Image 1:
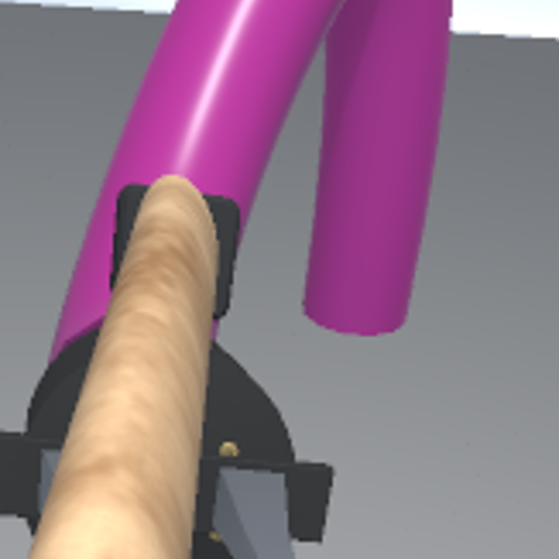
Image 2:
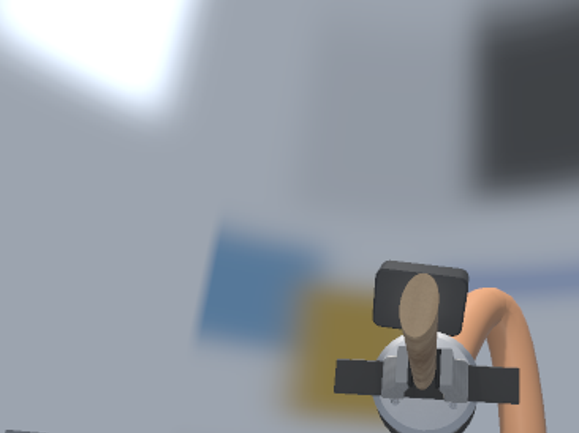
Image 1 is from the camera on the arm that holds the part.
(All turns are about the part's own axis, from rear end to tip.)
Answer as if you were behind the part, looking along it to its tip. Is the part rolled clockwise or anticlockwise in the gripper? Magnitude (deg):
anticlockwise, 7°
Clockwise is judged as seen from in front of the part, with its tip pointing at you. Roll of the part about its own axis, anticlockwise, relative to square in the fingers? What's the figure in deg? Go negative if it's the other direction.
-7
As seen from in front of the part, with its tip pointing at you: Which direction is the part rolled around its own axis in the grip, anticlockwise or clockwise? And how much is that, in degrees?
clockwise, 7°
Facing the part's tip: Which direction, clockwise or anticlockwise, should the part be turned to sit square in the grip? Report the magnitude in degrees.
anticlockwise, 7°
